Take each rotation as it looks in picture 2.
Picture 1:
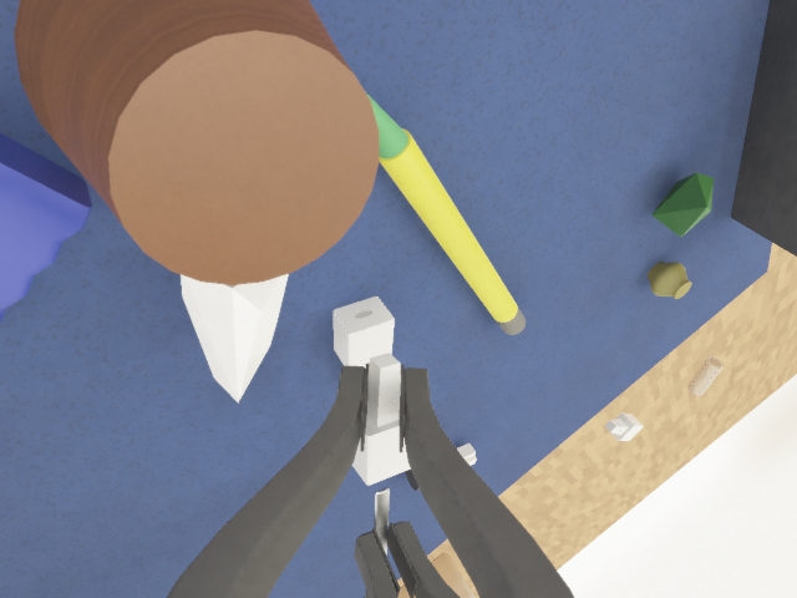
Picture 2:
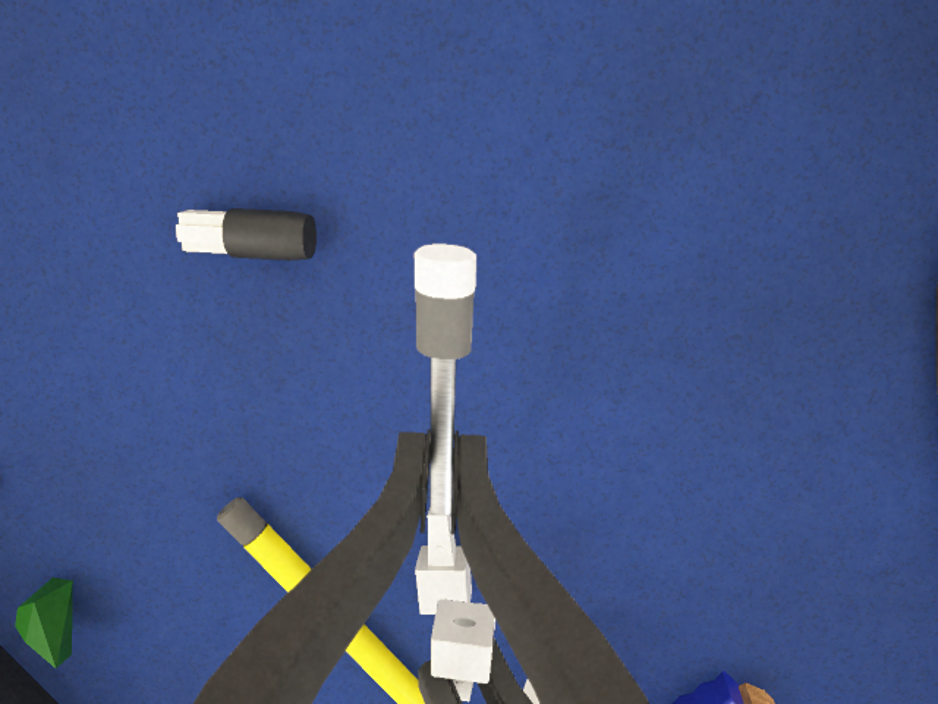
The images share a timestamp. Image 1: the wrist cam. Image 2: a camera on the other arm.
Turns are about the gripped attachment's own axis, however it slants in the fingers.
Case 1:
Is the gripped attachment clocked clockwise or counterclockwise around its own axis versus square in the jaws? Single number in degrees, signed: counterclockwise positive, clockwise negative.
-31
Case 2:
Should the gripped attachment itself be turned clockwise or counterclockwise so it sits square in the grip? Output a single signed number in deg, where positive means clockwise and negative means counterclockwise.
-31
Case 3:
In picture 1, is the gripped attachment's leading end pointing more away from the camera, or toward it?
away
